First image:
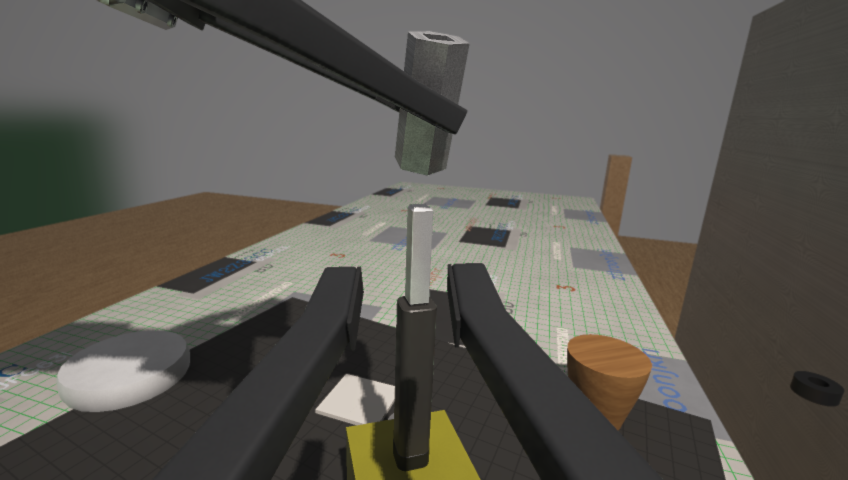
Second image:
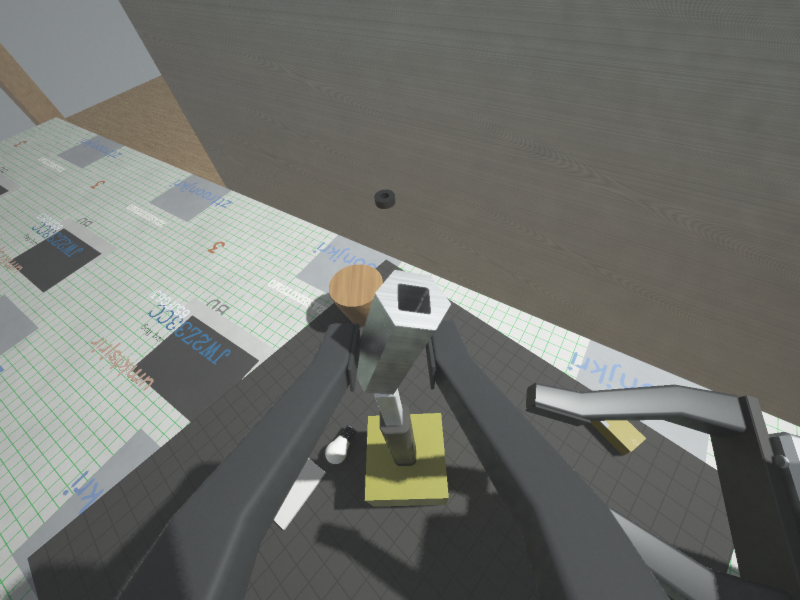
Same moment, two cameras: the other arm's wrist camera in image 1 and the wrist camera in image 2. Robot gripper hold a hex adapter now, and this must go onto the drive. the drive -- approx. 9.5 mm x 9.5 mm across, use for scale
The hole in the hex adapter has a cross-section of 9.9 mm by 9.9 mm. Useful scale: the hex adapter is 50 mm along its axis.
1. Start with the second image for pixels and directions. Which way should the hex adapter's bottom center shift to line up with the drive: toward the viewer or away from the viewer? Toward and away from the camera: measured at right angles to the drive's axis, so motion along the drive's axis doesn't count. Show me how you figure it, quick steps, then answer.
The second image: bottom at (379, 370), drive at (384, 385)
The first image: bottom at (420, 163), drive at (420, 205)
Let g be the gap along the axis, d the offset away from the second image's camera, and s the offset to the right in the second image
s ≈ -0.2 mm
In the second image it looks 6.5 mm out along the axis: 0.39 g + 0.92 d = 6.5
In the first image it looks 18.0 mm out along the axis: 0.98 g + 0.12 d - 0.18 s = 18.0
Solving: g = 18.4 mm, d = -0.7 mm
=> away
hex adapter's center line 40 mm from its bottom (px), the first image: (434, 65)
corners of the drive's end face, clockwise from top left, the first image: (409, 204), (426, 203), (431, 207), (414, 207)
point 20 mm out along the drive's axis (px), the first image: (422, 160)
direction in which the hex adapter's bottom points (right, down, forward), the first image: [-0.13, 0.81, 0.57]
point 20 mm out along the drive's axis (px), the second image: (378, 366)
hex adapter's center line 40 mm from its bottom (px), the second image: (405, 316)
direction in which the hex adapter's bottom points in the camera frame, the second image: [-0.25, 0.58, 0.77]
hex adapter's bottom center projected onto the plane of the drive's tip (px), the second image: (384, 387)
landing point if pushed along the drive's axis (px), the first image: (418, 205)
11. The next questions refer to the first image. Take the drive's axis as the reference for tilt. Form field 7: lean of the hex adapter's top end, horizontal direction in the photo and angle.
Right, 6°
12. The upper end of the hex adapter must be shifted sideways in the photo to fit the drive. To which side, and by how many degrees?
Left, 6°
